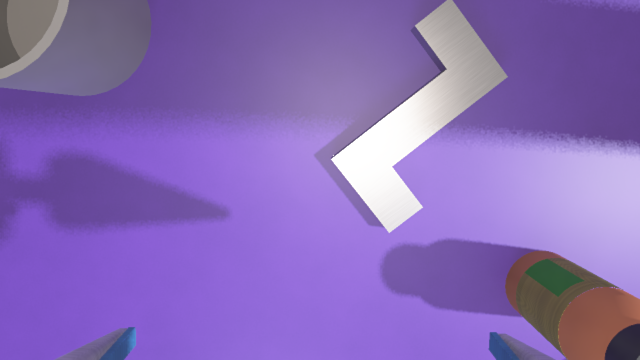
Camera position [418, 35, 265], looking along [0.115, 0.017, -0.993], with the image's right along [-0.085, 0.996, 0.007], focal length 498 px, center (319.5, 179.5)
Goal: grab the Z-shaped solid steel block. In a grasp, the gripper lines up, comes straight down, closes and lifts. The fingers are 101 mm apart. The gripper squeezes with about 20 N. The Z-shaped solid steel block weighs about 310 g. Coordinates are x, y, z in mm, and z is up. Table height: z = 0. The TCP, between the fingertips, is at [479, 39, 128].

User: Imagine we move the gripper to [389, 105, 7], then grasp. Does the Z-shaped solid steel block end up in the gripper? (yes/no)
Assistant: yes

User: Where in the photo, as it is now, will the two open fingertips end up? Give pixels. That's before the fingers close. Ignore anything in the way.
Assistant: [358, 75] and [555, 79]

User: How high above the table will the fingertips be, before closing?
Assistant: 7 mm

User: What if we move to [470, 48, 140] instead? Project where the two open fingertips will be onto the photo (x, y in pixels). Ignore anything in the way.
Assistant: [155, 324] and [540, 329]

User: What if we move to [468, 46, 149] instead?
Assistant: [135, 330] and [550, 336]

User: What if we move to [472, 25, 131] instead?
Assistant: [83, 310] and [445, 315]

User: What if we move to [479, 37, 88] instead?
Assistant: [170, 288] and [446, 292]
